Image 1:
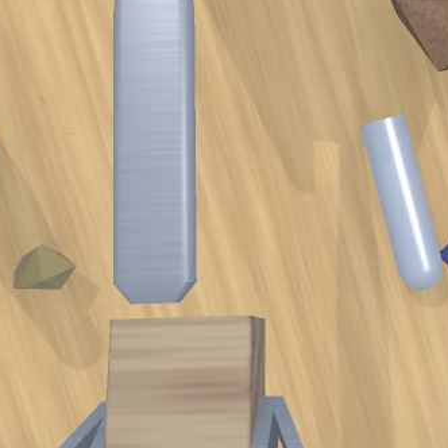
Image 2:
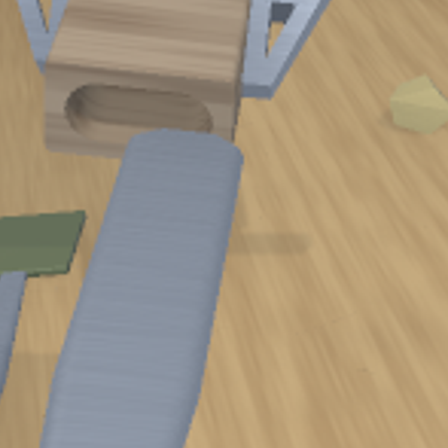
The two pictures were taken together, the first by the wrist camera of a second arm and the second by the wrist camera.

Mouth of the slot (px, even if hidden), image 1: [191, 319]
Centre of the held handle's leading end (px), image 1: [155, 303]
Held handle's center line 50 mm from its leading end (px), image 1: [154, 57]
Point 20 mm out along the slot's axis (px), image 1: [194, 219]
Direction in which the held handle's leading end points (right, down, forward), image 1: [0.03, 1.00, -0.08]
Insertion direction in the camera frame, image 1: [0.03, 0.98, -0.20]
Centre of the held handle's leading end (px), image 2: [188, 141]
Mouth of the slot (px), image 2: [139, 117]
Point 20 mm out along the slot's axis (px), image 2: [117, 201]
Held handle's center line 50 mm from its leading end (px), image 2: [138, 341]
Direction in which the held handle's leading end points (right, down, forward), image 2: [-0.05, -0.50, 0.87]
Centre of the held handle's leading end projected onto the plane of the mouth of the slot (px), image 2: [191, 127]
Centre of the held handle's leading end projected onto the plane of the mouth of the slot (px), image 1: [154, 320]

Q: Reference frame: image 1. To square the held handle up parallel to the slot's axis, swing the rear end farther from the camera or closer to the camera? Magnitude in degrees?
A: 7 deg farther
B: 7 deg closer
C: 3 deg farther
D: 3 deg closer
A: A

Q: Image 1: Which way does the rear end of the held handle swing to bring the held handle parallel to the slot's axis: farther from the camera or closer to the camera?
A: Farther

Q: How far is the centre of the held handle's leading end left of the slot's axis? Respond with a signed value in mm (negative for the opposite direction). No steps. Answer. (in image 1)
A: +7

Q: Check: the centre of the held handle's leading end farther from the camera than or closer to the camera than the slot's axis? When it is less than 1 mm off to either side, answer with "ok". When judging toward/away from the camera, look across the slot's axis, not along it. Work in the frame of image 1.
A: Farther

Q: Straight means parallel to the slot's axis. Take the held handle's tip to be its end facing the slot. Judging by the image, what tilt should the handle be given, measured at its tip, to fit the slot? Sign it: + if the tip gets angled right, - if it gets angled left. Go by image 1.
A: -2°

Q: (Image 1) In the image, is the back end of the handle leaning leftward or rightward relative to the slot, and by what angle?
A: Leftward, 2°

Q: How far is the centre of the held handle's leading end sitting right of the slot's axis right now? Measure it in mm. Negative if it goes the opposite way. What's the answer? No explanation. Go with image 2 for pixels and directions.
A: +8

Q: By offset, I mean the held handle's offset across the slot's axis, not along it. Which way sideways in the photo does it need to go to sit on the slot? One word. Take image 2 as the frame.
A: left
